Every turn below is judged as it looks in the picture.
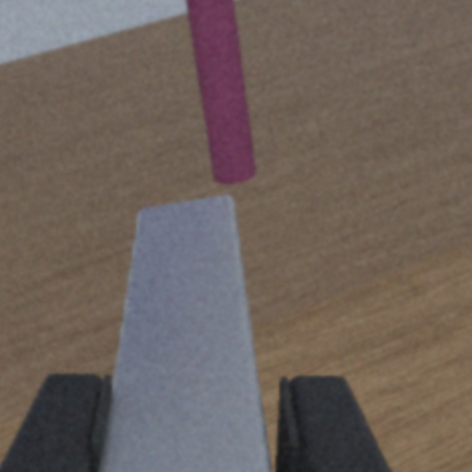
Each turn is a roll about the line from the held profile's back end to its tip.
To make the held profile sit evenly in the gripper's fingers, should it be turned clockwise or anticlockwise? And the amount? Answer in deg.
clockwise, 9.5°
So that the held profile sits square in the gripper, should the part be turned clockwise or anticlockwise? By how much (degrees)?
clockwise, 9.5°
